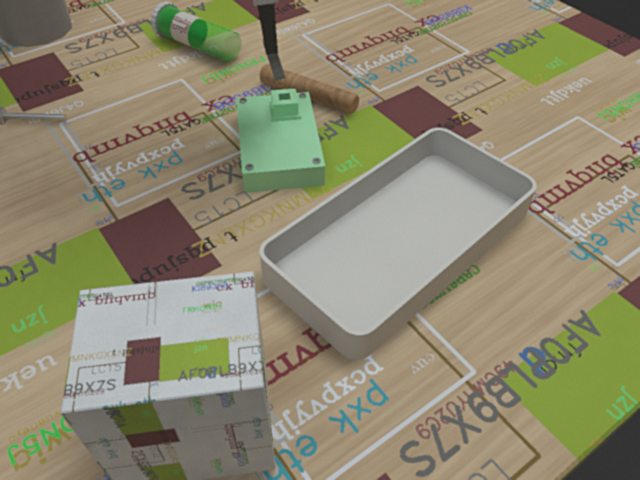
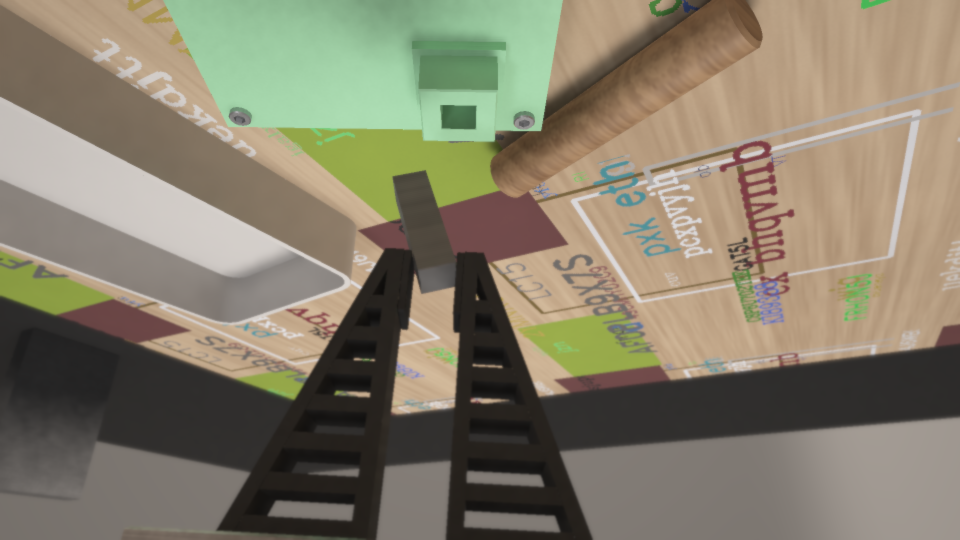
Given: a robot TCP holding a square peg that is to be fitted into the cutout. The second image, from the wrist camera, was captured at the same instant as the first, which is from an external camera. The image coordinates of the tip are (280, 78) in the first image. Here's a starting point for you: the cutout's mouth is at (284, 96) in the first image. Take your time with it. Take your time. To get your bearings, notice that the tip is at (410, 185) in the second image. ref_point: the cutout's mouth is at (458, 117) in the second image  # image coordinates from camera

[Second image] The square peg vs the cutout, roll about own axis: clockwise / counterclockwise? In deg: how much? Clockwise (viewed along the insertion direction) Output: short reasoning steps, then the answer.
Across its tip, its midline runs from (394, 188) to (426, 182)
Matched to the cutout, that would run from (394, 188) to (426, 182)
So it's rolled about 0°
Final answer: 0 deg

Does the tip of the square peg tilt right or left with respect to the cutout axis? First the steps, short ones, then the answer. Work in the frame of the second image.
Tip at (410, 185)
20 mm back along its center line: (428, 246)
If it were straight, that would be at (405, 261)
The difference has a component of 22.9 px right
At about 4.67 px/mm, that's 22.9 / 4.67 = 4.9 mm
Its rear end leans asin(4.9 / 20) = 14° that way, so its tip points left
Final answer: left

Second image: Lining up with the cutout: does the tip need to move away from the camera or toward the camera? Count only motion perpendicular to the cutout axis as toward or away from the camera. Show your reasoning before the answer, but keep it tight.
The second image: tip at (410, 185), cutout at (458, 117)
The first image: tip at (280, 78), cutout at (284, 96)
Let g be the gap along the axis, d the offset away from the second image's camera, and s the offset to the right in the second image
s ≈ -10.9 mm
In the second image it looks 15.6 mm out along the axis: 0.76 g + 0.65 d + 0.03 s = 15.6
In the first image it looks -2.4 mm across the axis (right is positive): 1.0 d = -2.4
Solving: g = 23.0 mm, d = -2.4 mm
Final answer: away

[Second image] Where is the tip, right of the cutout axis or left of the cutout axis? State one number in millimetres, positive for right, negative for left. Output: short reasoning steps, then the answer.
Tip at (410, 185), cutout at (458, 117)
Gap along the axis ≈ 23.1 mm
Pushed straight in, it lands at (415, 108)
Its miss has a component of 43.4 px left
Scale that way ≈ 3.98 px/mm
Offset = 43.4 / 3.98 = 10.9 mm
Final answer: -10.9

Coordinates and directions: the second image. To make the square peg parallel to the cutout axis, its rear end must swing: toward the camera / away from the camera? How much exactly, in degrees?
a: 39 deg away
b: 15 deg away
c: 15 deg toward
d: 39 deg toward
b

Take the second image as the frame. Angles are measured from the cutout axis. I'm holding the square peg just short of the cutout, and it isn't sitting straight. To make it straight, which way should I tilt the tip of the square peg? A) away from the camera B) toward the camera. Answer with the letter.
B
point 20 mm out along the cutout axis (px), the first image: (283, 73)
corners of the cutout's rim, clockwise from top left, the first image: (278, 93), (289, 92), (290, 99), (279, 100)
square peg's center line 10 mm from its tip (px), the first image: (276, 65)
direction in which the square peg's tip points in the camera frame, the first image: [0.27, 0.79, 0.55]
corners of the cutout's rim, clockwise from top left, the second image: (440, 105), (476, 105), (475, 129), (441, 129)
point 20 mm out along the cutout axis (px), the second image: (456, 182)
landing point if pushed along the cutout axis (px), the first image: (281, 104)

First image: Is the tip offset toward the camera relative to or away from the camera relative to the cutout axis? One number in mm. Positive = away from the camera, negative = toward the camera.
-10.9

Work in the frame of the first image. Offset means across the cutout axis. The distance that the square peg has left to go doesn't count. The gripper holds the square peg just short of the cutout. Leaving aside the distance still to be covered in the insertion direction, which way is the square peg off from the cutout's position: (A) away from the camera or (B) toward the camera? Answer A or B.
B
